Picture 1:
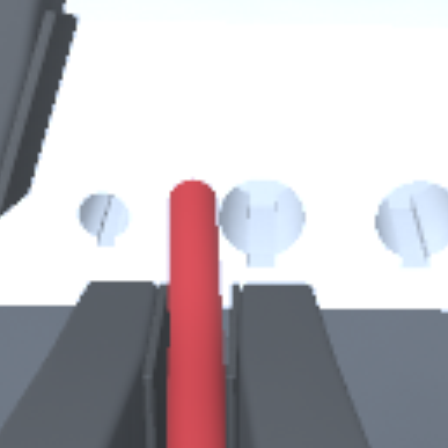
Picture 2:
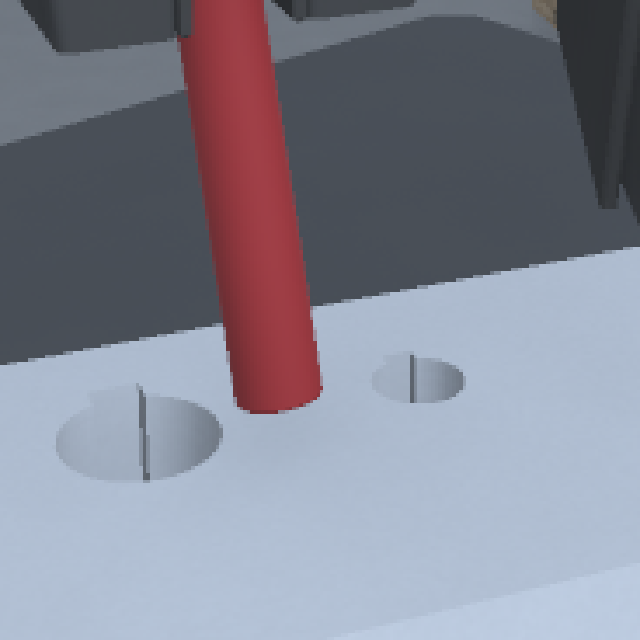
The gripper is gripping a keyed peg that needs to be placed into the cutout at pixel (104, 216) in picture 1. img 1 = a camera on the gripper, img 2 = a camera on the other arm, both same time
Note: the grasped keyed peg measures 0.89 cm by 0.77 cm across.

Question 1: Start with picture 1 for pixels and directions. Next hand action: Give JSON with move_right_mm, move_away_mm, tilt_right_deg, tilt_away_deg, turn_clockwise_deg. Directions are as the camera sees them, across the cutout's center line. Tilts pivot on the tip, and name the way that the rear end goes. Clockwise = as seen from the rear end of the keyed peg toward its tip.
{"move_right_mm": -13.3, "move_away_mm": 8.8, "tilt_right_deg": -6, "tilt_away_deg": -10, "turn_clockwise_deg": 0}
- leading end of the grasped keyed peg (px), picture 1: [192, 198]
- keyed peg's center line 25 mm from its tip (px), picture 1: [194, 297]
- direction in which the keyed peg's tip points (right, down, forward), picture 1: [-0.09, -0.64, 0.76]
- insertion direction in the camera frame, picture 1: [-0.03, -0.49, 0.87]
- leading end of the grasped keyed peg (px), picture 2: [279, 397]
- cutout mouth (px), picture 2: [418, 380]
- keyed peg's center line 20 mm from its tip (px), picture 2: [244, 171]
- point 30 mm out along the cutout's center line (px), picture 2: [414, 68]
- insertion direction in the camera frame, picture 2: [0.02, 0.97, 0.23]
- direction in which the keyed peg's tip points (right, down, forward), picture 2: [0.15, 0.99, 0.07]
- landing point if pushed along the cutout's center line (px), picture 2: [280, 441]
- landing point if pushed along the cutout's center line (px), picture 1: [194, 188]
